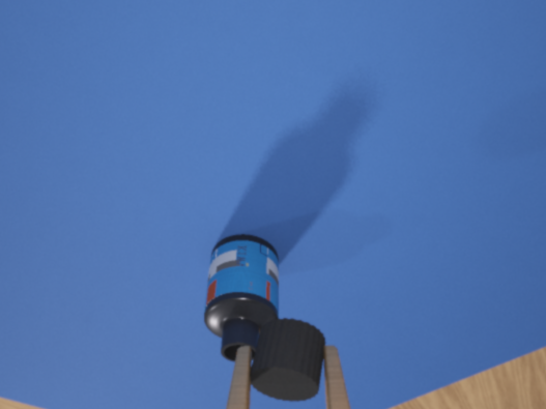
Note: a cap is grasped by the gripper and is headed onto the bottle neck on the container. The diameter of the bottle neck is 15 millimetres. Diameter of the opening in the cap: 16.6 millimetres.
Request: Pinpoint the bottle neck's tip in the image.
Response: [239, 353]
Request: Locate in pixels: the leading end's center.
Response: [292, 337]
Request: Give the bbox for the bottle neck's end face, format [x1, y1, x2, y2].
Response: [220, 343, 258, 363]
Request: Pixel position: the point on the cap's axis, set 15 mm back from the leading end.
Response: [284, 379]
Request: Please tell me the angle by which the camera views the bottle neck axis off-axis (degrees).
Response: 58°
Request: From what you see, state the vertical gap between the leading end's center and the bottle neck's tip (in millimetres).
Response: 15.7 mm
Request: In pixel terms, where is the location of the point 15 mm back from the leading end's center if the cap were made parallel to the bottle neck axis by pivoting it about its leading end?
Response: [293, 379]
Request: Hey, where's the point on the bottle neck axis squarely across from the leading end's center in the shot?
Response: [237, 388]
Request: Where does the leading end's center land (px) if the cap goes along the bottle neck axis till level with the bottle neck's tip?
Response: [291, 299]
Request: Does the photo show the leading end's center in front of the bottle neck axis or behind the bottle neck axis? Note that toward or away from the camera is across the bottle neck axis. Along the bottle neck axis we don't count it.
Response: In front
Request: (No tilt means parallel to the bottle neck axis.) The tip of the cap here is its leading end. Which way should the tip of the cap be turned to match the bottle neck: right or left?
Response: Left
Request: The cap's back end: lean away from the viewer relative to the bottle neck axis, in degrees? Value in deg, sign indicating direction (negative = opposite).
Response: 1
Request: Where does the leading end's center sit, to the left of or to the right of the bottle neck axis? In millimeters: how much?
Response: Right, 18.6 mm
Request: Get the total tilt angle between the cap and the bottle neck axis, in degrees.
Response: 10°
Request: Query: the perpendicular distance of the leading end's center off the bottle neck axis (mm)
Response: 39.7 mm
